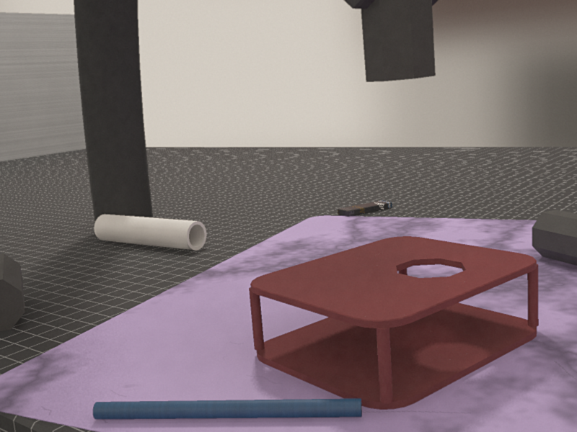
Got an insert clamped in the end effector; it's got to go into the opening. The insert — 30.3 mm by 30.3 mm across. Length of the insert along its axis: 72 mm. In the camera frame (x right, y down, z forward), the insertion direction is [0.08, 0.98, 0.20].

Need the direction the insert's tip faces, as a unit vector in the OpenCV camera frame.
[0.10, 0.97, 0.23]

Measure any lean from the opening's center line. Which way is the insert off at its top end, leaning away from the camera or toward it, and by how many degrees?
Toward the camera, 2°

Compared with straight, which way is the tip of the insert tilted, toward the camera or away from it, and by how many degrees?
Away from the camera, 2°

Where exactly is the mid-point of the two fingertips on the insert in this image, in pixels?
x=399, y=4

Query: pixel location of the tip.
x=401, y=78

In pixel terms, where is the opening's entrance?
x=430, y=267

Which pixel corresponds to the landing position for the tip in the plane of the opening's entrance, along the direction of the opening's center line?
x=409, y=269

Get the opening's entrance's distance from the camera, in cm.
33.5 cm
